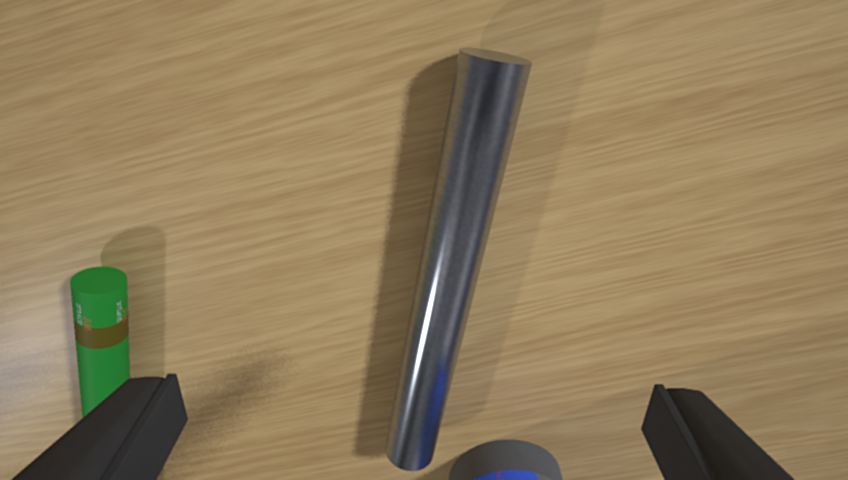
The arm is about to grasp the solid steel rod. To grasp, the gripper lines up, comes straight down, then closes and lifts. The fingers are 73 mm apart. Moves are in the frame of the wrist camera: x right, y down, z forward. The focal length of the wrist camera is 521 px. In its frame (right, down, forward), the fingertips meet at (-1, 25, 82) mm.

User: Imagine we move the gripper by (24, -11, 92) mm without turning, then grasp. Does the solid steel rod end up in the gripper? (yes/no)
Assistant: yes

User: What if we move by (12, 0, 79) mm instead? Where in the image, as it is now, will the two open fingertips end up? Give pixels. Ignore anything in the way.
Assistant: (341, 319) and (577, 324)

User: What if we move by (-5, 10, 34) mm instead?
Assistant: (230, 395) and (557, 402)
